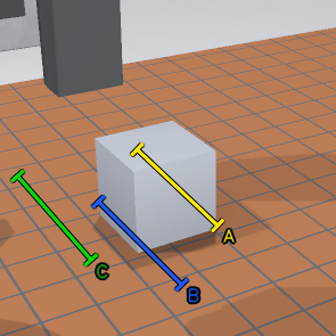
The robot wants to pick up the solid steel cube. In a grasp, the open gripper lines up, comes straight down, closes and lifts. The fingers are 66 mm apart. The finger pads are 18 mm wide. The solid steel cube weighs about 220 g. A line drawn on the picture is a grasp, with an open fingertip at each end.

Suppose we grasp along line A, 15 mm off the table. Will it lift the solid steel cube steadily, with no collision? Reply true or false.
true
